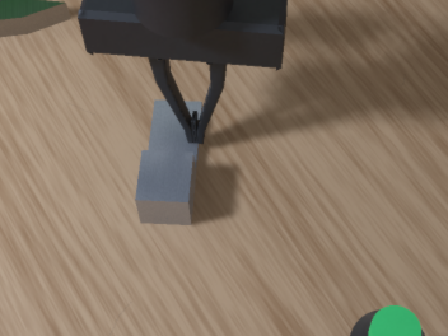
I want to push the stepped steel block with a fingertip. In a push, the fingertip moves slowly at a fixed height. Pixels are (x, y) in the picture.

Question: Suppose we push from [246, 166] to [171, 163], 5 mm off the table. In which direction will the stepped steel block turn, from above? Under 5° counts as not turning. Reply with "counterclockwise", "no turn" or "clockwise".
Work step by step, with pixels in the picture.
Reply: In the picture, it goes mostly left.
The center of mass is at [169, 172]. Projected to the push's height, it's at [170, 179].
The push's line passes above the center of mass.
Pushing left, above the center of mass, turns it counterclockwise.
Answer: counterclockwise
